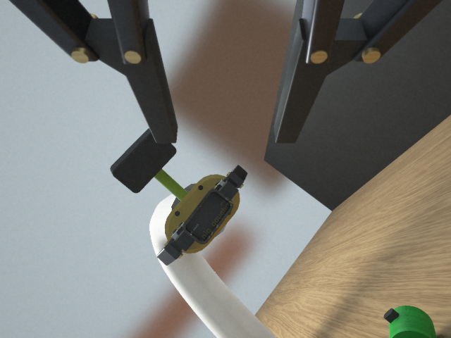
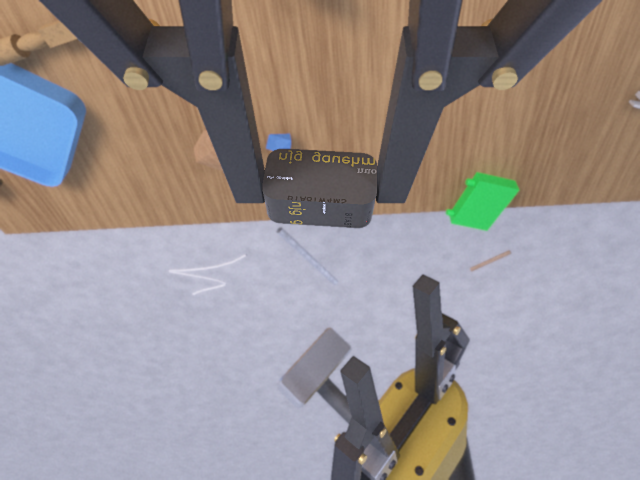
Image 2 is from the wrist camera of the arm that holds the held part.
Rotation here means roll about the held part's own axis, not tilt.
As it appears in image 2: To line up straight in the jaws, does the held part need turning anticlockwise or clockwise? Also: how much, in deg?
4° anticlockwise

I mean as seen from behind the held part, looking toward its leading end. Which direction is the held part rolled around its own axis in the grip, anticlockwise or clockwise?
Clockwise

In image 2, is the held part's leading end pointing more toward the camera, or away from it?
Away

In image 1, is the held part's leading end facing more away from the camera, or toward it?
Toward
